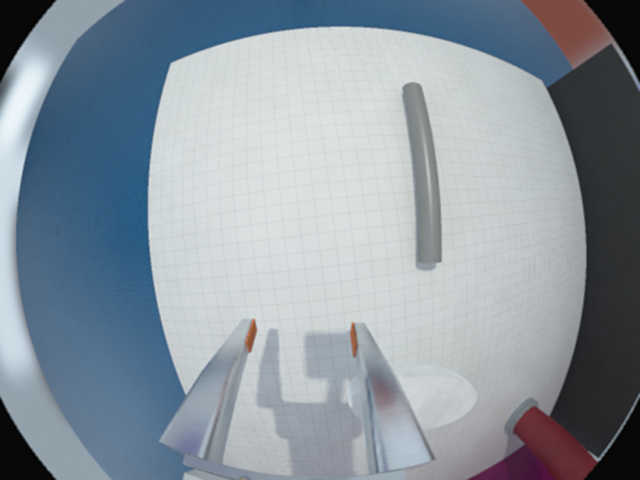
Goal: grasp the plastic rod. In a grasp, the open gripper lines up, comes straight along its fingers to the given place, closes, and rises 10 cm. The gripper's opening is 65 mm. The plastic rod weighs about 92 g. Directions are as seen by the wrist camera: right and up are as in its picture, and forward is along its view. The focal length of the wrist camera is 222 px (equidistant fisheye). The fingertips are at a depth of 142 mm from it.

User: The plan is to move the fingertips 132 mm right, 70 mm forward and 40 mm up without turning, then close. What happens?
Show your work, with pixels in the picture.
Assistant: Open fingertips: (406, 258) and (457, 258)
Their height above the table: 4 mm
Way in: clear.
The fingers overlap it by 20 mm from their tips.
Width at the pads: 25 mm
Once gripped, the pads press on it head-on.
Weight: about 92 g
Center of mass: (425, 163)
The pads can hold that.
Answer: It's held firmly, and lifts cleanly.
